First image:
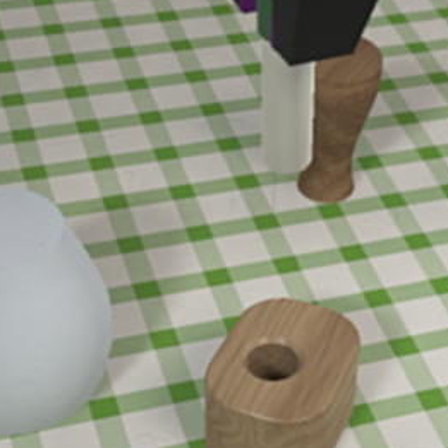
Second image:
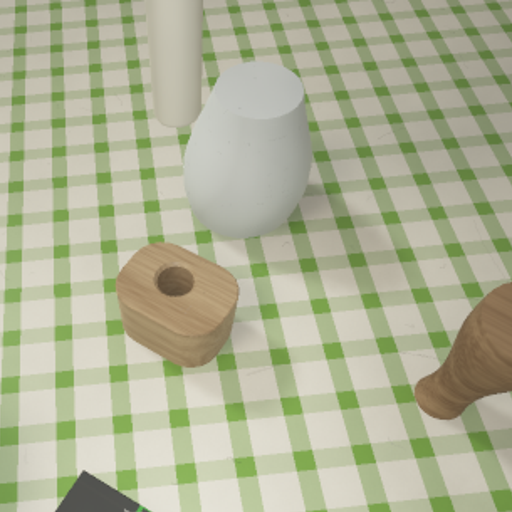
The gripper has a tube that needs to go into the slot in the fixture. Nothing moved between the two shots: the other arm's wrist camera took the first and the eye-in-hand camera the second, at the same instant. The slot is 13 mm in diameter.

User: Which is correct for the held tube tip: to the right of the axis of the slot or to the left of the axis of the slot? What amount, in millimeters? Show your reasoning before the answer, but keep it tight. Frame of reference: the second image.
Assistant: Bottom at (177, 113), slot at (175, 279)
Gap along the axis ≈ 59.4 mm
Pushed straight in, it lands at (176, 281)
Its miss has a component of 0.5 px right
Scale that way ≈ 2.89 px/mm
Offset = 0.5 / 2.89 = 0.2 mm
Answer: right, 0.2 mm
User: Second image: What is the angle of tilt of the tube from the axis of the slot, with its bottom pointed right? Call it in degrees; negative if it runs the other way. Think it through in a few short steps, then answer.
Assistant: Bottom at (177, 113)
10 mm back along its center line: (175, 65)
If it were straight, that would be at (177, 66)
The difference has a component of 1.9 px left
At about 4.86 px/mm, that's 1.9 / 4.86 = 0.4 mm
Its tail end leans asin(0.4 / 10) = 2° that way, so its bottom points right
Answer: 2
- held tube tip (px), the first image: (286, 160)
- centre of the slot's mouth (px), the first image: (272, 358)
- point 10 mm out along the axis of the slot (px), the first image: (274, 328)
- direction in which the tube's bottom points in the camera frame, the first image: [-0.06, 0.77, 0.64]
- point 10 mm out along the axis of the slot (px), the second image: (175, 259)
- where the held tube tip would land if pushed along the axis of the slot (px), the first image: (276, 357)
